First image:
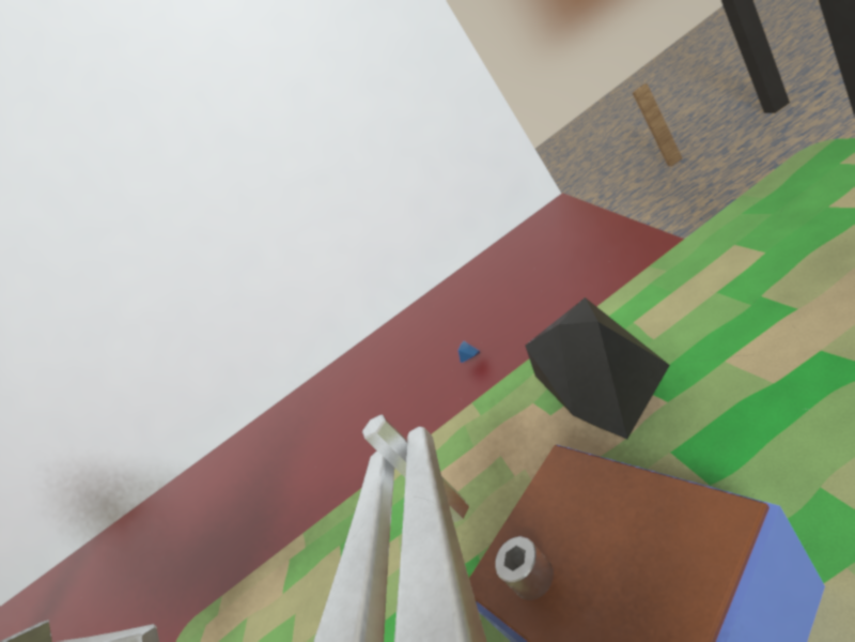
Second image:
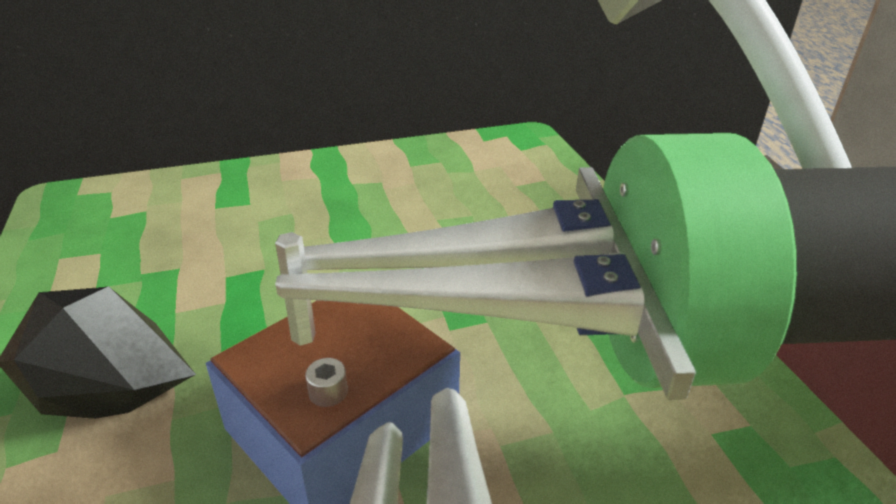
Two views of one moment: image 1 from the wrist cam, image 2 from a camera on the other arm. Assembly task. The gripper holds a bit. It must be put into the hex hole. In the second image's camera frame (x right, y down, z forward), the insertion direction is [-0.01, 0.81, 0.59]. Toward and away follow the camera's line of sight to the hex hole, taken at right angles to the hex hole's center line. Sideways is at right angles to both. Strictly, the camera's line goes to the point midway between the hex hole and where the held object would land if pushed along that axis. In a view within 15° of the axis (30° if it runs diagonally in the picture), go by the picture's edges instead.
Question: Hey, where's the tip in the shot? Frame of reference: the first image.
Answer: [459, 511]
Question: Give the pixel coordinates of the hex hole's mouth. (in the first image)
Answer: [514, 558]
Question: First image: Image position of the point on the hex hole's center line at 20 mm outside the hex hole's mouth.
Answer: [481, 523]
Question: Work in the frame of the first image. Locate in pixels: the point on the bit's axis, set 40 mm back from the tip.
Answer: [380, 433]
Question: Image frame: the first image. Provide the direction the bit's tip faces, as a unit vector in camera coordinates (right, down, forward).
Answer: [0.60, 0.71, 0.37]
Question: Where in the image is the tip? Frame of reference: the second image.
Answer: [303, 337]
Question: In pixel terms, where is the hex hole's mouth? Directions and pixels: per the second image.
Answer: [325, 371]
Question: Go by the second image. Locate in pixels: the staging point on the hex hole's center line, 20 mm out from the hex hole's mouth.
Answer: [319, 333]
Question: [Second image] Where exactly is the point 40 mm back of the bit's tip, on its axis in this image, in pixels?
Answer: [289, 247]
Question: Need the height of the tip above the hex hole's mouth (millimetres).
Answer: 23.4 mm
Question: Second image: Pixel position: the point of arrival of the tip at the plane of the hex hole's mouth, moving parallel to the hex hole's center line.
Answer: [311, 382]
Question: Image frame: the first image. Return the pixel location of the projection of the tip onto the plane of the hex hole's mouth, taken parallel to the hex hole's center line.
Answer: [498, 551]
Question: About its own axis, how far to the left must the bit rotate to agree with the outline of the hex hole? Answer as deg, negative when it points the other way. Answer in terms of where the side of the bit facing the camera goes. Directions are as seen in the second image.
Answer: -19
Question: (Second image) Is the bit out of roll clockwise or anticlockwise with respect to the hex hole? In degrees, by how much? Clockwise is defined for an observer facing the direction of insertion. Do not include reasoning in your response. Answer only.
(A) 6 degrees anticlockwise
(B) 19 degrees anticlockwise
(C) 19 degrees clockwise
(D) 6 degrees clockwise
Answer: C
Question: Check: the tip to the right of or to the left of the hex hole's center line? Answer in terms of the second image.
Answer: Left
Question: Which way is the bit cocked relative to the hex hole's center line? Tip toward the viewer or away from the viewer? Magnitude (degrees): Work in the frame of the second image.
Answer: 0 degrees
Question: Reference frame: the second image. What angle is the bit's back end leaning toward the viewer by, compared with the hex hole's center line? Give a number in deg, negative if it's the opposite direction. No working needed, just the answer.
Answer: 0
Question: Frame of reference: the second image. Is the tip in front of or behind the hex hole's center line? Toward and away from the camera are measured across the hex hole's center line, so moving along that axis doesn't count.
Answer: In front
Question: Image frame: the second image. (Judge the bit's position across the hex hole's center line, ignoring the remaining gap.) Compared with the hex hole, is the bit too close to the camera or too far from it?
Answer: Too close
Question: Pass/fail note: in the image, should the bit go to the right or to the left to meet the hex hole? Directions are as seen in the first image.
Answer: To the right
